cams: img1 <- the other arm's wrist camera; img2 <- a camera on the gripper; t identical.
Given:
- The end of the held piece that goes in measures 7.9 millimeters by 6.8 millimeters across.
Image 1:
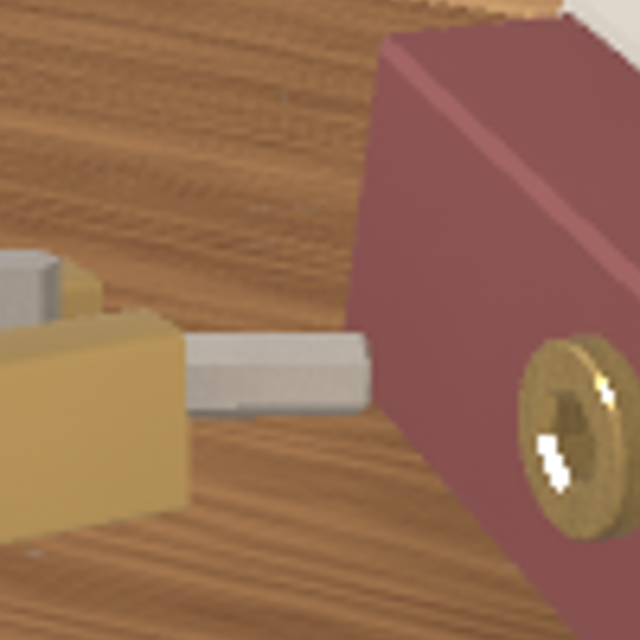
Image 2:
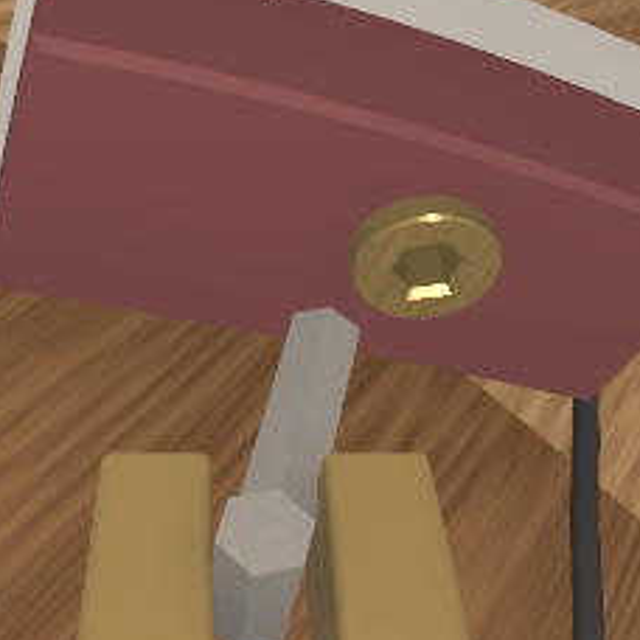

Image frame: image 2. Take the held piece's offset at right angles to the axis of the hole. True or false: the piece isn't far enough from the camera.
True
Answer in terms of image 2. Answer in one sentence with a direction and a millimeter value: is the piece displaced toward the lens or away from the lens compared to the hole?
It is displaced 8 mm toward the lens.
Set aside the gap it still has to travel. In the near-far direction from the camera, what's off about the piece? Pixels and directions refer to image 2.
It's too near the camera.
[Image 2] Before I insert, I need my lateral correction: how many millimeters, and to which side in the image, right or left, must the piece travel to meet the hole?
12 mm, right
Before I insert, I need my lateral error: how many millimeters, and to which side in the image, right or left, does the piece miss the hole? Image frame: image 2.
12 mm, left
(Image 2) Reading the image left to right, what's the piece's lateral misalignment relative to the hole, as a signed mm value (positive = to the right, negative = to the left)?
-12 mm
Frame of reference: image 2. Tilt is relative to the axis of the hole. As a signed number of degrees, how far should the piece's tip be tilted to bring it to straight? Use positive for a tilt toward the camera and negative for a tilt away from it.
+7.5°
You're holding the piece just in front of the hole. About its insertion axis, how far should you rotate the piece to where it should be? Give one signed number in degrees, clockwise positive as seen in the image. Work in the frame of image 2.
+15.5°
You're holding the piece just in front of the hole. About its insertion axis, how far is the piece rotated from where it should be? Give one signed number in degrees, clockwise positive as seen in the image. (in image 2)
-15.5°
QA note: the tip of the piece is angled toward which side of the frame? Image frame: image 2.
Right
